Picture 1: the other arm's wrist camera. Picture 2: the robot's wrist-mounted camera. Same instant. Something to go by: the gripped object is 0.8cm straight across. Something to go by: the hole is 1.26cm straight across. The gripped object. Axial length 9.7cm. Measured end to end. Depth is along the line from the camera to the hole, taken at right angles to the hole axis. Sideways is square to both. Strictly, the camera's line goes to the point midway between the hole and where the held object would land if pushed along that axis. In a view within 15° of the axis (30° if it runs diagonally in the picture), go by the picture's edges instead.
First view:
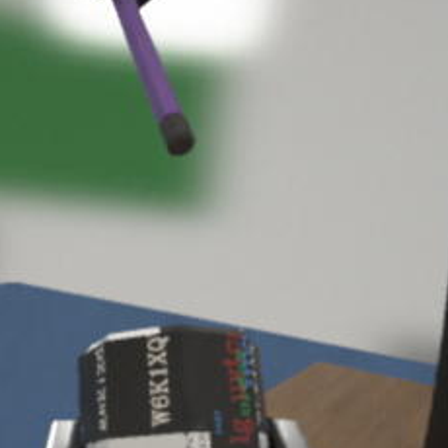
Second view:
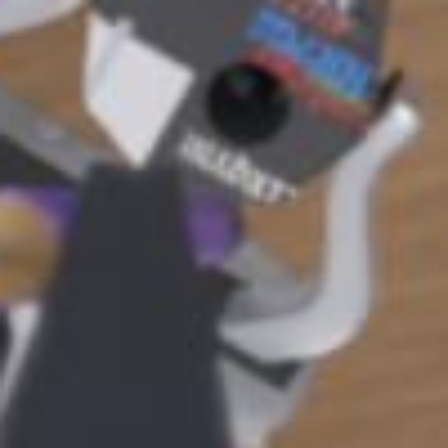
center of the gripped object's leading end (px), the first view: (182,147)
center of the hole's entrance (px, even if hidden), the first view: (189,342)
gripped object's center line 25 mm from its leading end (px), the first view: (158,89)
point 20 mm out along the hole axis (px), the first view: (183,265)
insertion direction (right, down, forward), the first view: [0.05, 0.96, -0.26]
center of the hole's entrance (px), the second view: (247,104)
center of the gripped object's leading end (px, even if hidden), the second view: (213,228)
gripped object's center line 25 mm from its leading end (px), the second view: (174,232)
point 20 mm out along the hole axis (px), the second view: (228,143)
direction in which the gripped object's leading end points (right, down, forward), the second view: [0.02, 0.05, 1.00]
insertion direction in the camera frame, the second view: [0.02, -0.27, 0.96]
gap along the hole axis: 55 mm
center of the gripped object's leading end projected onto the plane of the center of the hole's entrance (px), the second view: (268,102)
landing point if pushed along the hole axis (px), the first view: (198,344)
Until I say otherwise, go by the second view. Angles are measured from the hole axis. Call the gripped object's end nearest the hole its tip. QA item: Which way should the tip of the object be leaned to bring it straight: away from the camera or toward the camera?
The tip should be leaned 16.8° toward the camera.
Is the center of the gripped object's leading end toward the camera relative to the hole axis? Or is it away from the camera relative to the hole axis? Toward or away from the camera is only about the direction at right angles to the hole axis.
toward
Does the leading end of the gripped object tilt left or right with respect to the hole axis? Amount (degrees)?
right, 8.0 degrees
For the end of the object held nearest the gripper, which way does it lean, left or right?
left
